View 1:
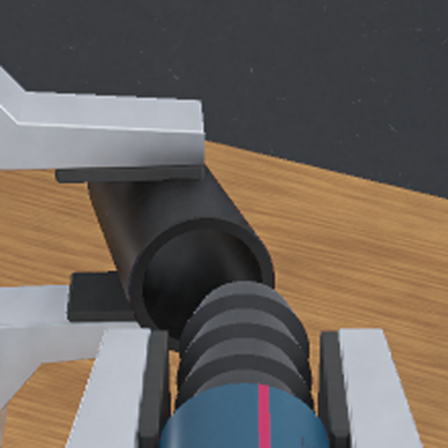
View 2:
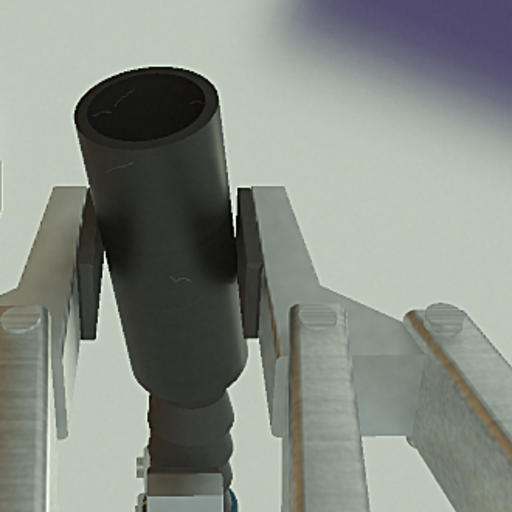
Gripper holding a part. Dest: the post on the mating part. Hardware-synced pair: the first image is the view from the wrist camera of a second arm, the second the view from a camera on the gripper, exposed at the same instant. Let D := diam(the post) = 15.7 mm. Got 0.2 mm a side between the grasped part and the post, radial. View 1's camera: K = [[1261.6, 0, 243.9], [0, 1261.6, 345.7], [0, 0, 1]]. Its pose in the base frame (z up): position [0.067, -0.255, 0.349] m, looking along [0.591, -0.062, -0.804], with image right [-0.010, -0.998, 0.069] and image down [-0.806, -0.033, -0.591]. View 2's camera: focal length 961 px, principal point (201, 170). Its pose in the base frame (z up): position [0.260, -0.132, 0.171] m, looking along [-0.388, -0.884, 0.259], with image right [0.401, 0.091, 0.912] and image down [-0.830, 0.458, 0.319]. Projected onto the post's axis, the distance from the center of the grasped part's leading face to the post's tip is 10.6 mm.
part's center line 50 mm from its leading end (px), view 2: (146, 108)
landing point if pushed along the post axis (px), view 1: (200, 327)
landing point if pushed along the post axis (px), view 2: (189, 406)
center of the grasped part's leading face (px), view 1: (203, 287)
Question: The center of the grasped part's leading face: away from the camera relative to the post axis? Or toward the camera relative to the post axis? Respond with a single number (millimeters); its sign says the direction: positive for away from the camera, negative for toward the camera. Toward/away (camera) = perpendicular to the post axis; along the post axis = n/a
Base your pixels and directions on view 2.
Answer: -5.4
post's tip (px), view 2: (191, 386)
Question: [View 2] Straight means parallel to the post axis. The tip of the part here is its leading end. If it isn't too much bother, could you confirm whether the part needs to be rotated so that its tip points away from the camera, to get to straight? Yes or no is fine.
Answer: No
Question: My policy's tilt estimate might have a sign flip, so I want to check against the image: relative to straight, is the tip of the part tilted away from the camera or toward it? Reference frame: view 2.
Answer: The tip is tilted away from the camera.
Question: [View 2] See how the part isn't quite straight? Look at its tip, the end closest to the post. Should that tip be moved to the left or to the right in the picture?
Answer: Left
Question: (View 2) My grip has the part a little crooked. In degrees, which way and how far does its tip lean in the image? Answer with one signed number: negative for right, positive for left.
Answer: -6.9°
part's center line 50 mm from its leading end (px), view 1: (147, 184)
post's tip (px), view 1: (244, 324)
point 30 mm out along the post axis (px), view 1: (244, 221)
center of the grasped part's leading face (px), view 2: (189, 355)
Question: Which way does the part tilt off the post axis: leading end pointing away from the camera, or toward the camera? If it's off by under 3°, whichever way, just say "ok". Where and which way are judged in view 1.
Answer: toward
